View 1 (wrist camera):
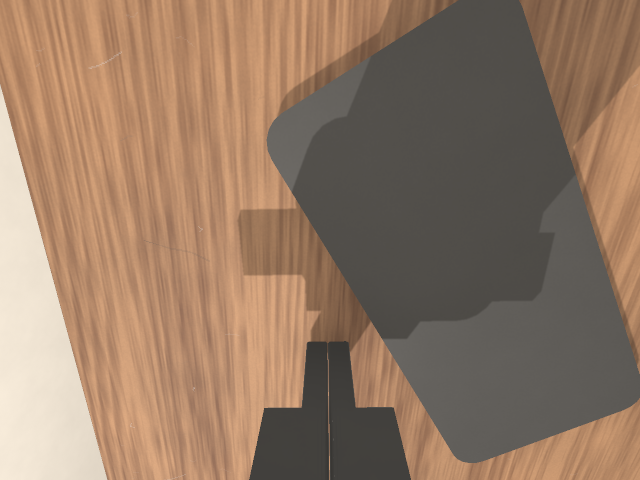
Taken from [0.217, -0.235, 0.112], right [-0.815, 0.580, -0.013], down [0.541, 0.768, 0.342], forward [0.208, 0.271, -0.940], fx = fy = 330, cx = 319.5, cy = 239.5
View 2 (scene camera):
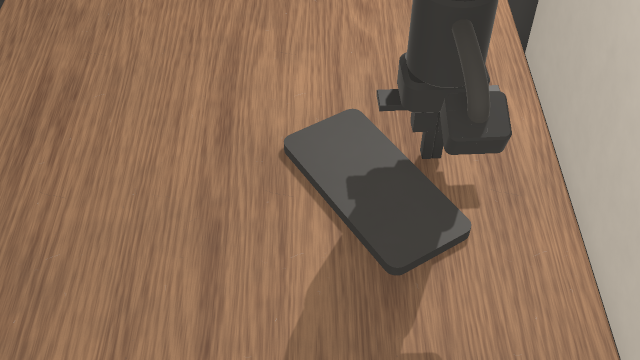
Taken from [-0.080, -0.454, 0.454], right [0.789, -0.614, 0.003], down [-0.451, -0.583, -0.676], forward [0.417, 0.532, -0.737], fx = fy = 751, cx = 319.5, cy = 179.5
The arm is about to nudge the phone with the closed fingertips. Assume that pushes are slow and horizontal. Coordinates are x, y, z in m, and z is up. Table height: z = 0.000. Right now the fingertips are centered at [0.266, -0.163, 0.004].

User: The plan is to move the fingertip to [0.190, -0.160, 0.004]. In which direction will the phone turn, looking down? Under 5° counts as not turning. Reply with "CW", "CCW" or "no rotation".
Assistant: no rotation
